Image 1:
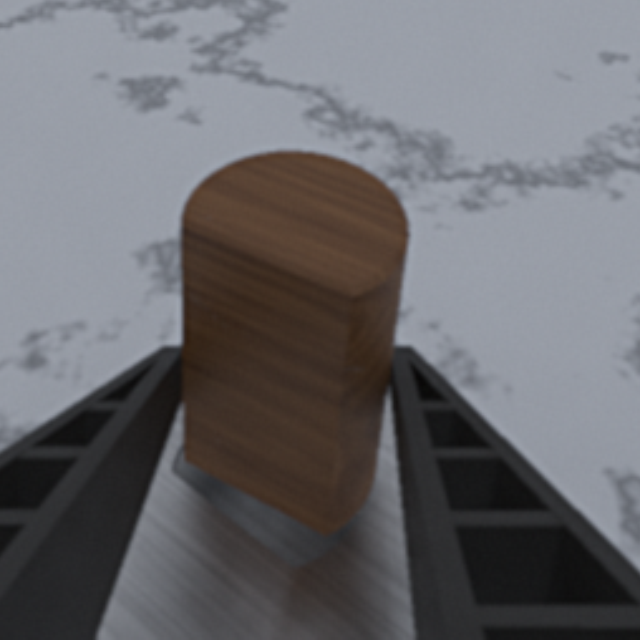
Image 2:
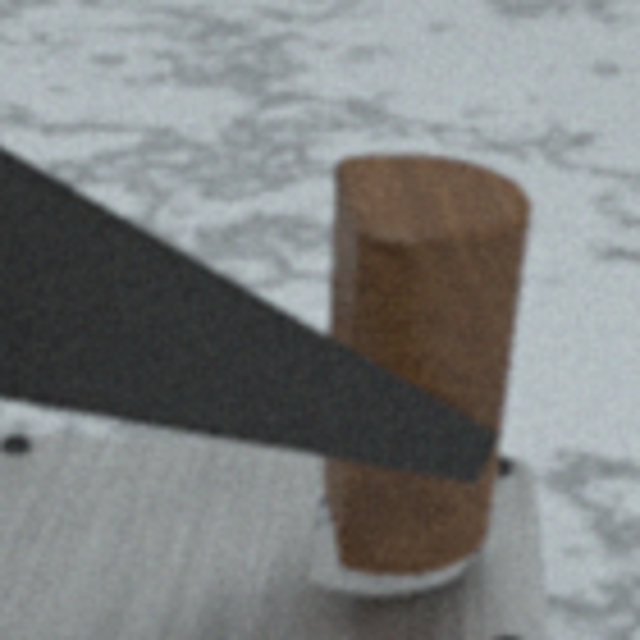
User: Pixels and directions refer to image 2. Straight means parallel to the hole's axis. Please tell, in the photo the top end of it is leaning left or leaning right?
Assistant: right
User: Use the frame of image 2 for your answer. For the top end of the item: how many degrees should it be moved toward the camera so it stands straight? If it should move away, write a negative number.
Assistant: -2°
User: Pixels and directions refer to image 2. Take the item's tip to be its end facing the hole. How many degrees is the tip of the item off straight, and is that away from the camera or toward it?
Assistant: 2°, away from the camera
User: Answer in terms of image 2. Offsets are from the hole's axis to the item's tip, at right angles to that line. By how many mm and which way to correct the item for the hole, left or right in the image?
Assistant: 1.8 mm left
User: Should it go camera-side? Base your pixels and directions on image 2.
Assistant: No.
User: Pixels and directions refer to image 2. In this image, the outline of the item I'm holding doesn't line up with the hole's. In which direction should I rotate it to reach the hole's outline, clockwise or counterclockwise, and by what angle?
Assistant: Clockwise, 10°.
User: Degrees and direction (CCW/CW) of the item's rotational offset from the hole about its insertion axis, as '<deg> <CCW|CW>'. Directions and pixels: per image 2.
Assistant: 10 CCW
